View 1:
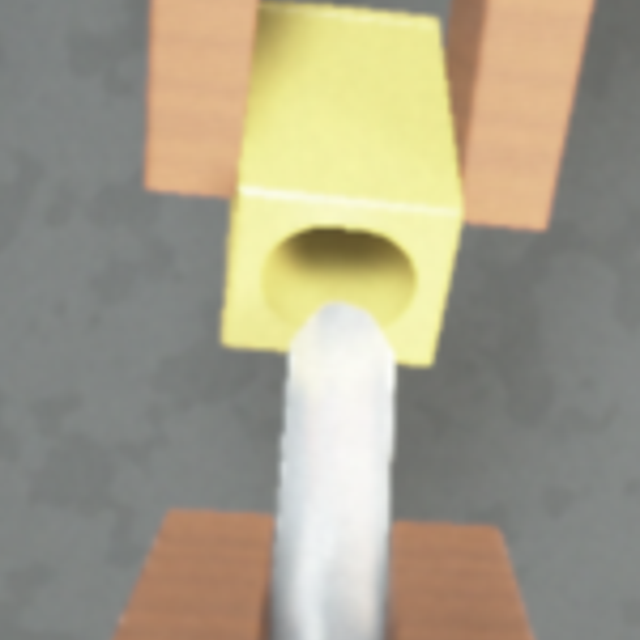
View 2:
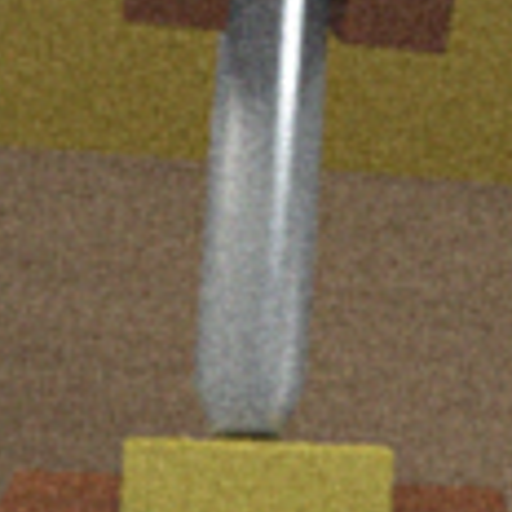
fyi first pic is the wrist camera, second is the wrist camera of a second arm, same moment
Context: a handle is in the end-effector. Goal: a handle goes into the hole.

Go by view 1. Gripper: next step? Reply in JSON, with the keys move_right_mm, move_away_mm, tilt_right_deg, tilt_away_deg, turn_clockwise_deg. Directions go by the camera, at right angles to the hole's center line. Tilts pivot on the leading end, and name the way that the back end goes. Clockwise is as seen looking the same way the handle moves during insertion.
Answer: {"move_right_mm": -0.4, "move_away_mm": -3.9, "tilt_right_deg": 4, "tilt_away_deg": -11, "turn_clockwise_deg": -18}
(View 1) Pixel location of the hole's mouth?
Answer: [338, 281]
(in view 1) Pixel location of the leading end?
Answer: [344, 321]
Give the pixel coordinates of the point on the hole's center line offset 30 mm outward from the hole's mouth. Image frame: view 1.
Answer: [345, 496]
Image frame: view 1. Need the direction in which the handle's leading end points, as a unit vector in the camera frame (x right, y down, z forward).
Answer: [0.05, -0.79, 0.61]
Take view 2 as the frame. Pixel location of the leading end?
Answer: [246, 435]
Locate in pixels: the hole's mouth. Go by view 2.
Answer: [258, 445]
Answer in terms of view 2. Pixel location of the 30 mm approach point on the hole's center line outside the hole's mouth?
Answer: [271, 70]
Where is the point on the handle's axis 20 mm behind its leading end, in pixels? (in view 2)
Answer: [262, 204]
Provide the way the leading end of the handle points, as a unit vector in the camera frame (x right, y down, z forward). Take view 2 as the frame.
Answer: [-0.07, 0.97, -0.24]
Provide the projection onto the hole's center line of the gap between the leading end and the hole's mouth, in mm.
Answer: 1
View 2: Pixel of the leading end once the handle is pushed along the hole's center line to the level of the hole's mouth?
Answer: [245, 446]
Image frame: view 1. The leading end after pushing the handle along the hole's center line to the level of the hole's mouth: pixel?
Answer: [343, 316]
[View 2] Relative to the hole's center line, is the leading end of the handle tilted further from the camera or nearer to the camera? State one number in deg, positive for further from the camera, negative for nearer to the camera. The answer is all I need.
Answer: -11
